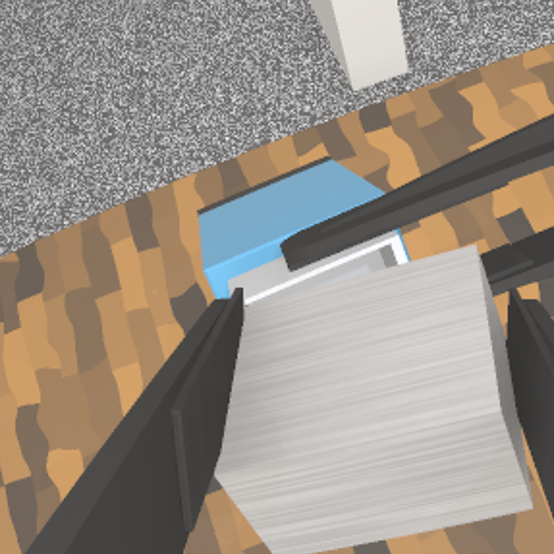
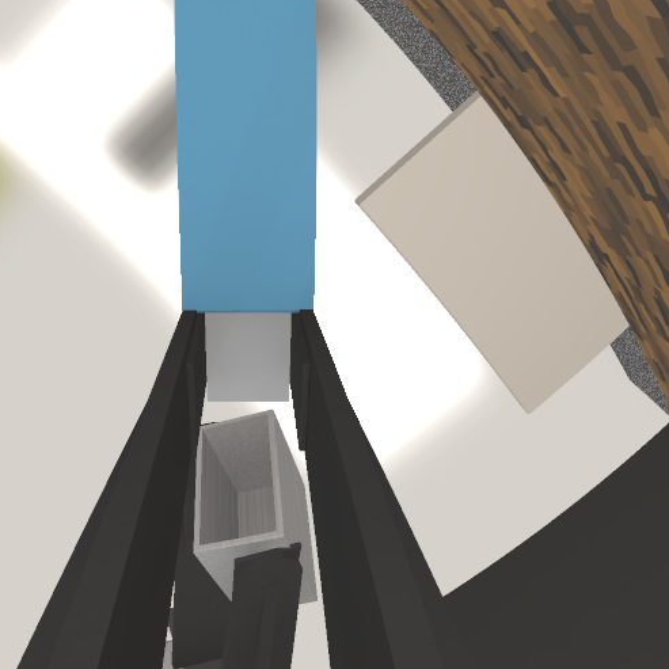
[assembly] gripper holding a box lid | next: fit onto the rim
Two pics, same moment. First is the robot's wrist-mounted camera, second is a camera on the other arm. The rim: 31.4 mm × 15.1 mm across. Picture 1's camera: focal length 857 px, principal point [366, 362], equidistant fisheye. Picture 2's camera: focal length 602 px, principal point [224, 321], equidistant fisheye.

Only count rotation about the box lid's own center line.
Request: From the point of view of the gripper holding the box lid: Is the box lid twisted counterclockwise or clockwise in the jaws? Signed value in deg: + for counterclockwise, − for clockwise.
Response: 19
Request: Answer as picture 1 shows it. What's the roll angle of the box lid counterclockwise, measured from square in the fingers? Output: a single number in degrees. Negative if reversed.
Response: 19
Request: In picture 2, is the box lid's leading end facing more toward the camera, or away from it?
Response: toward
